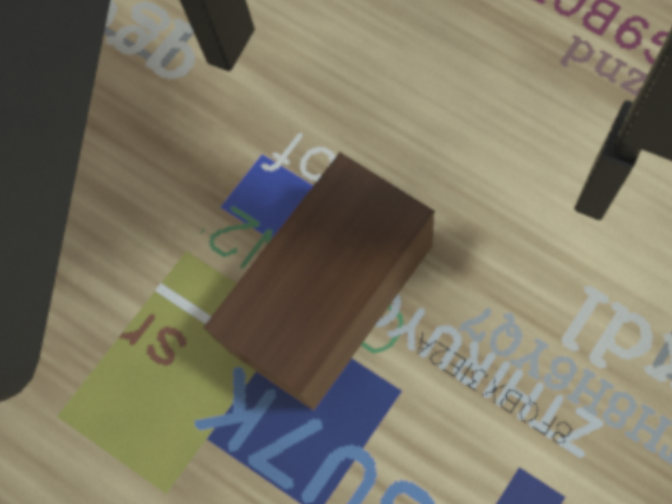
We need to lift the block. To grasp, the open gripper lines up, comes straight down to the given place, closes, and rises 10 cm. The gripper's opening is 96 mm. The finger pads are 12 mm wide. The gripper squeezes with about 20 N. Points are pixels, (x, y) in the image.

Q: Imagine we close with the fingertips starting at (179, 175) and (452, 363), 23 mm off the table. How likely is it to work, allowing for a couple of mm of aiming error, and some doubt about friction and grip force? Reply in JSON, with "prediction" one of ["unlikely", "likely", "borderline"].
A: {"prediction": "borderline"}
